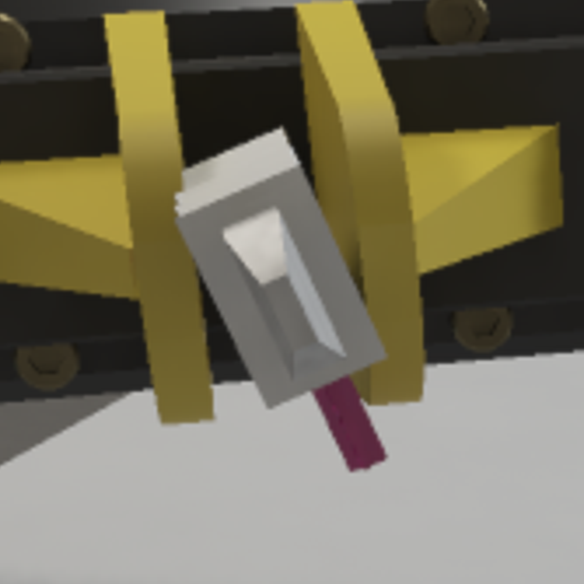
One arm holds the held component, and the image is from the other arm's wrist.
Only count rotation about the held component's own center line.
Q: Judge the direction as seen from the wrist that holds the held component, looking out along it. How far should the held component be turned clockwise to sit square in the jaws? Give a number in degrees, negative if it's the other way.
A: -19
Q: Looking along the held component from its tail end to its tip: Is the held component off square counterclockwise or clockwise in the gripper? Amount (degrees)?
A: Clockwise, 19°
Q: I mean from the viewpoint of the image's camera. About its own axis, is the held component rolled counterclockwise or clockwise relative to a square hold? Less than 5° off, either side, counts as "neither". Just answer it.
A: Counterclockwise
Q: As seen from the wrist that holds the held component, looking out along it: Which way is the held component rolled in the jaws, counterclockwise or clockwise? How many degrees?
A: Clockwise, 19°
